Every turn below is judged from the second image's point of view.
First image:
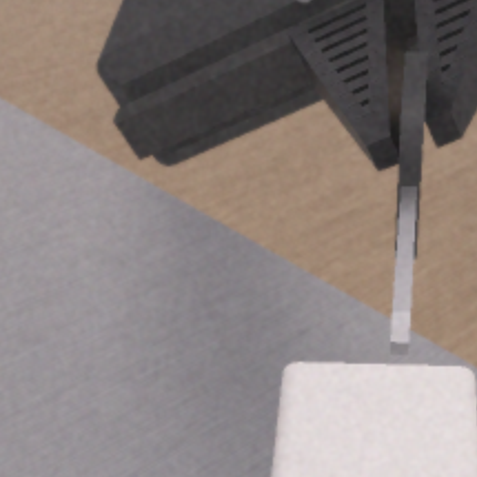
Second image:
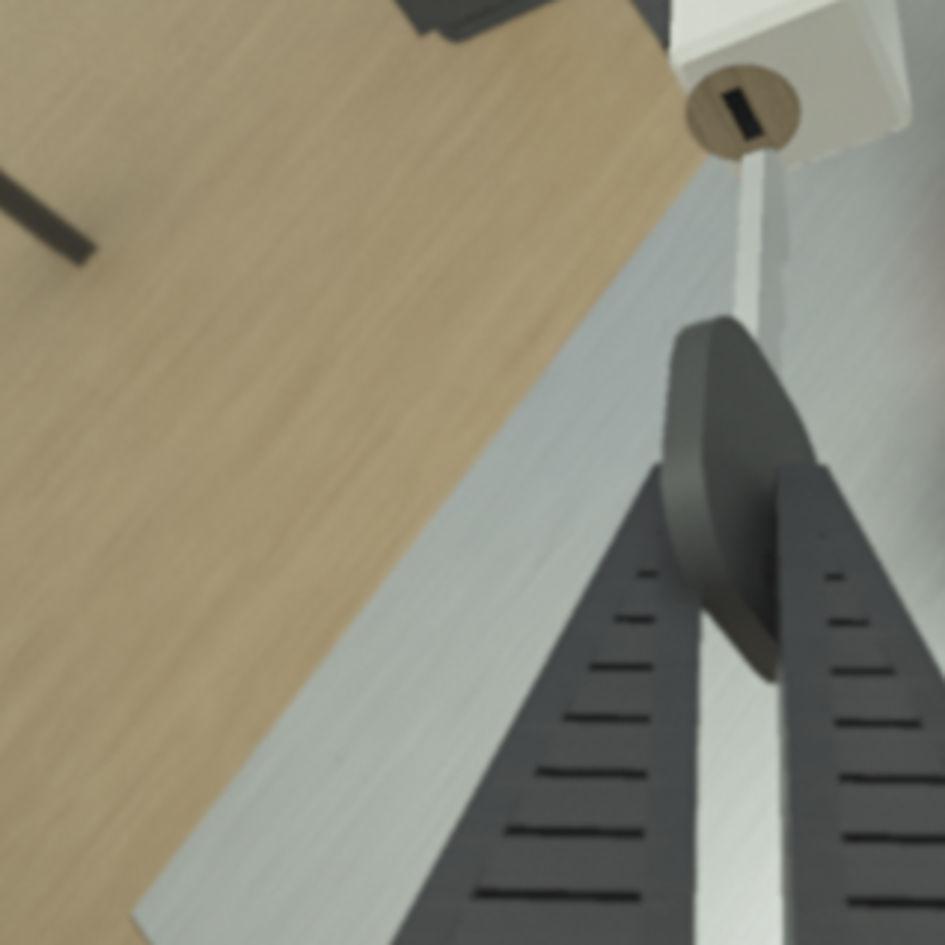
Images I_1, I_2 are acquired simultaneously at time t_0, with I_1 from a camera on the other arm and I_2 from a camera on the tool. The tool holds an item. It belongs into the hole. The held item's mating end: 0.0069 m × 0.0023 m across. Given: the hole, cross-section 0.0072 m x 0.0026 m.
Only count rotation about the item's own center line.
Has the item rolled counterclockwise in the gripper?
Yes

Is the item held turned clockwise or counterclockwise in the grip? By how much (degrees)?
24.9° counterclockwise
